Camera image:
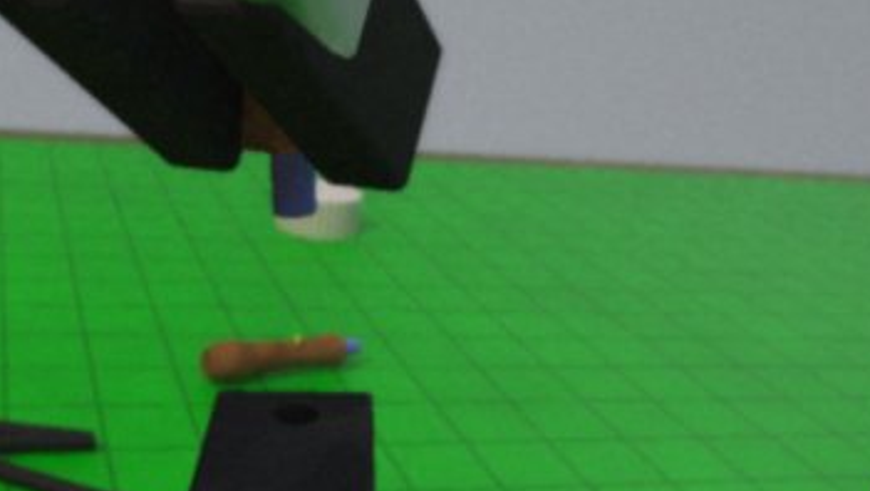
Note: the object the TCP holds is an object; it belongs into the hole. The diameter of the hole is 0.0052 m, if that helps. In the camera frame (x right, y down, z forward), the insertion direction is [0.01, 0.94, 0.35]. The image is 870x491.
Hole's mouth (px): (295, 414)
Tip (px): (294, 212)
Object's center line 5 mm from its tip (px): (292, 164)
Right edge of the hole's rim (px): (319, 414)
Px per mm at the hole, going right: 9.2
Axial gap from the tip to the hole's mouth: 22.6 mm
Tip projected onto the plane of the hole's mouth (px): (296, 414)
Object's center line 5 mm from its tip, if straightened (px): (294, 164)

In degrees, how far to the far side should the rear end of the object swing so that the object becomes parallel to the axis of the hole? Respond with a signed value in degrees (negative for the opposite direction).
-2
